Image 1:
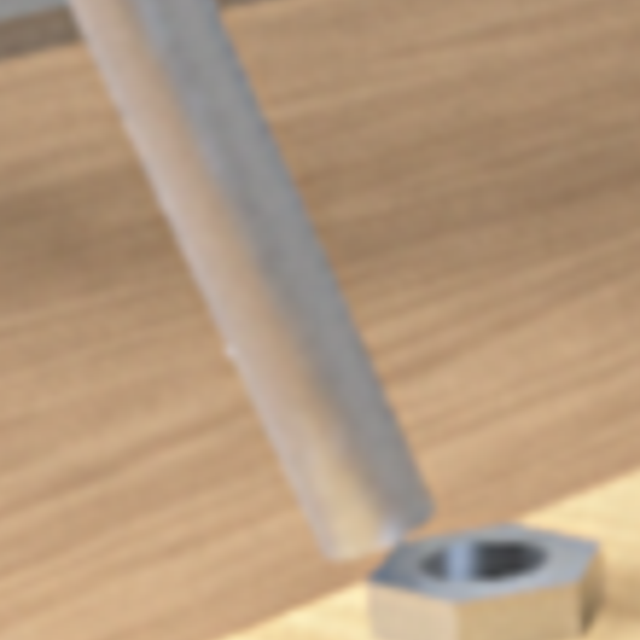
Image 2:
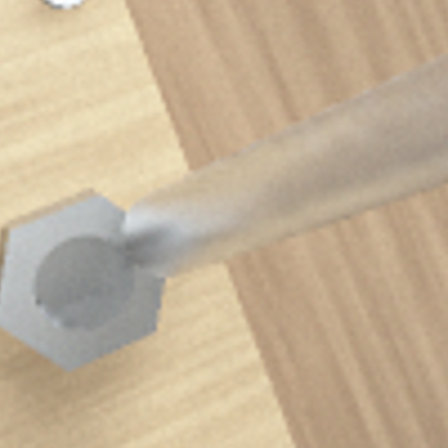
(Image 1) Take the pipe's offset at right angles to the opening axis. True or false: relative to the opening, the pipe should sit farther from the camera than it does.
False
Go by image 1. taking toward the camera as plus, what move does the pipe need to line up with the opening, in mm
+6 mm
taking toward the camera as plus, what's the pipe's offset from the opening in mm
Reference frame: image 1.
-6 mm
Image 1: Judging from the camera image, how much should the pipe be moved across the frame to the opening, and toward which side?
8 mm toward the right
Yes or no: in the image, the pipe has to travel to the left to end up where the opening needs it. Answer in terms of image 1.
No
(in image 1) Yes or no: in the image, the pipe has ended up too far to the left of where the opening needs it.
Yes
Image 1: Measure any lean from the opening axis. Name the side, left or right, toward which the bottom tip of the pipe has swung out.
right
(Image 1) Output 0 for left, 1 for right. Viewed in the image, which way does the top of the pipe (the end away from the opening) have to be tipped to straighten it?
1
